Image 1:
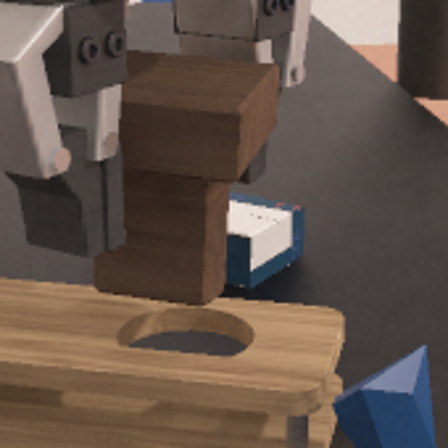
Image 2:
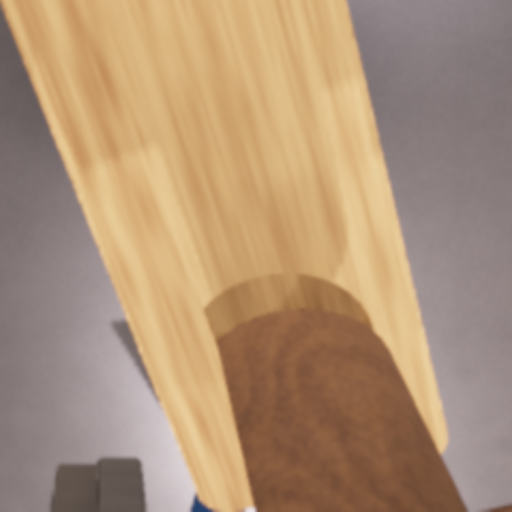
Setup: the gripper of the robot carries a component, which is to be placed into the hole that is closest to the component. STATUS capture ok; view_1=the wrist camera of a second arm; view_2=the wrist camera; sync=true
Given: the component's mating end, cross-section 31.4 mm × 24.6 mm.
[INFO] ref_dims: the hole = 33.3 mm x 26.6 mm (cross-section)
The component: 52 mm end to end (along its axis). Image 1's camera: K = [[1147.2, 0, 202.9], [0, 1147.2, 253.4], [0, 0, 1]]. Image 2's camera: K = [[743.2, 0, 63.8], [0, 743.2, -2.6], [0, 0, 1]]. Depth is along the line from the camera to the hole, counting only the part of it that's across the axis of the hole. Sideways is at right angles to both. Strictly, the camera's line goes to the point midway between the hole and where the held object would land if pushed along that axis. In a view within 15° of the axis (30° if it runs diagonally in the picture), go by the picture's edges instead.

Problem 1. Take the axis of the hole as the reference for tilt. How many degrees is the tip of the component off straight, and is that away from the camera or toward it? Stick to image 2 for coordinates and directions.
3°, toward the camera
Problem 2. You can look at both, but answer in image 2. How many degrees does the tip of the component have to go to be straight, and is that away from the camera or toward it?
3°, away from the camera
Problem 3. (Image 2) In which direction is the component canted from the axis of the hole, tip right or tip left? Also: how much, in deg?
right, 1°
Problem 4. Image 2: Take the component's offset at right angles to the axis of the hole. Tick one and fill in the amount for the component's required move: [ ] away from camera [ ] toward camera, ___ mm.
Away from camera, 6 mm
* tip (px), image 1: (158, 286)
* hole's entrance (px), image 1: (185, 334)
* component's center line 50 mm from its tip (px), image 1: (165, 82)
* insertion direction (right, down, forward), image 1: [0.01, 0.94, 0.35]
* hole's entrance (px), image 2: (278, 351)
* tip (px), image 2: (290, 379)
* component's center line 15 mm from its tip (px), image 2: (321, 473)
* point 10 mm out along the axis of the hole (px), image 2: (295, 399)
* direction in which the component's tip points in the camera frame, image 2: [0.00, -0.39, 0.92]
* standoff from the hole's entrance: 12 mm
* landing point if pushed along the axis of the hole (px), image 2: (271, 322)
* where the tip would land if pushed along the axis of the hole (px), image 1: (159, 331)
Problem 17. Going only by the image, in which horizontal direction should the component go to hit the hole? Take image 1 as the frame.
Rightward
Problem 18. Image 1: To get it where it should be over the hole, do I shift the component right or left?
right
